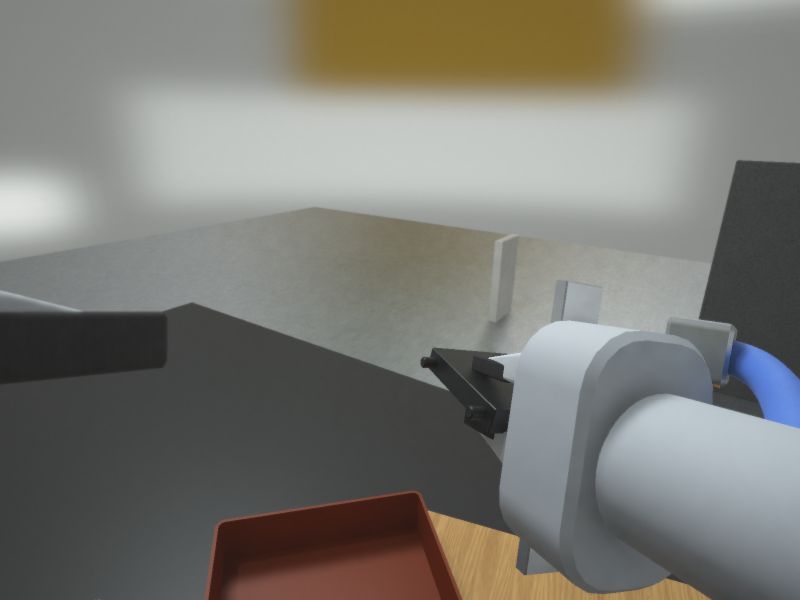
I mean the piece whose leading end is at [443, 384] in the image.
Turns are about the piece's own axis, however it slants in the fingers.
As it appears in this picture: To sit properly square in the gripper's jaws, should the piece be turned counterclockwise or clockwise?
Counterclockwise
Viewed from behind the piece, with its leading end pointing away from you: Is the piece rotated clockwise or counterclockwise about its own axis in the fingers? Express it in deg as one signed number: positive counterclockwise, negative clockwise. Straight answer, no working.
15.2
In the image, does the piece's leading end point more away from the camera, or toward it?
Toward
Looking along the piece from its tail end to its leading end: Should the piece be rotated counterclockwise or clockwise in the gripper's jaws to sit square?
Clockwise
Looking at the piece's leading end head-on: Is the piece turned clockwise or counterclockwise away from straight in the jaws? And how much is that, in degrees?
15.2° clockwise
